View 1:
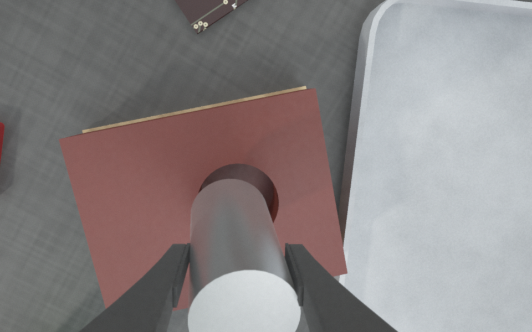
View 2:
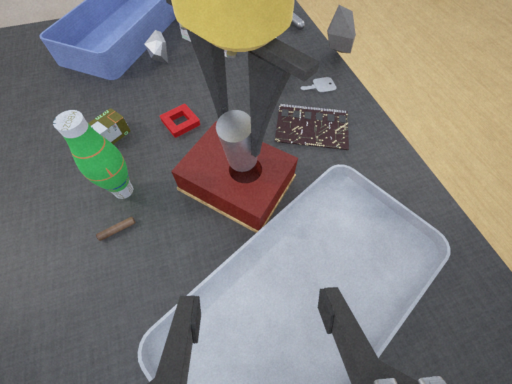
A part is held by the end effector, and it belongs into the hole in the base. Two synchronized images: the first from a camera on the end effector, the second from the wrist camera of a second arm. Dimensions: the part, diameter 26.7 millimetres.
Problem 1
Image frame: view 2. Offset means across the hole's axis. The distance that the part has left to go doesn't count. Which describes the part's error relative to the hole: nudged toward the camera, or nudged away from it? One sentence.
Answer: It's nudged away from the camera.
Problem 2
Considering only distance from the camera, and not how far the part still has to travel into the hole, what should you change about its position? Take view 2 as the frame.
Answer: Move it closer to the camera
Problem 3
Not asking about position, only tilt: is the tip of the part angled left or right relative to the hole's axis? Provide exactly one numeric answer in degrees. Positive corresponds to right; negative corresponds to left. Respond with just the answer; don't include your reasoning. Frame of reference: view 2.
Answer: 5
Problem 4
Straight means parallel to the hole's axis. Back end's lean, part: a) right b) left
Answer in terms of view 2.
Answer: b
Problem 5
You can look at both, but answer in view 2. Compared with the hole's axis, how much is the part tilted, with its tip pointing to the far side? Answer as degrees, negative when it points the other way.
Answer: 12
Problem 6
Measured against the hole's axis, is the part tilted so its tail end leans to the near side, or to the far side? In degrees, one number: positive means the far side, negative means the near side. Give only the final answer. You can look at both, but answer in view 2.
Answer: -12
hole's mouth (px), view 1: [238, 203]
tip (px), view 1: [229, 214]
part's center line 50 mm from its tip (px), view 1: [243, 307]
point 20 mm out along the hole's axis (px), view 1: [238, 218]
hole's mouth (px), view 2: [245, 169]
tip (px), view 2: [242, 158]
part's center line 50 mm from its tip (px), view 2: [235, 128]
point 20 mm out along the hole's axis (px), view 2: [245, 156]
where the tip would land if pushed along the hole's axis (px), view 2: [243, 167]
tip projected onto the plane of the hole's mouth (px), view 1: [229, 203]
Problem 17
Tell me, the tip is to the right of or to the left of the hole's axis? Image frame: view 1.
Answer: left
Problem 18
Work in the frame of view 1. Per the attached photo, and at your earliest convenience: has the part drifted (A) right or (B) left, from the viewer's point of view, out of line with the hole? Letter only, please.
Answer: B
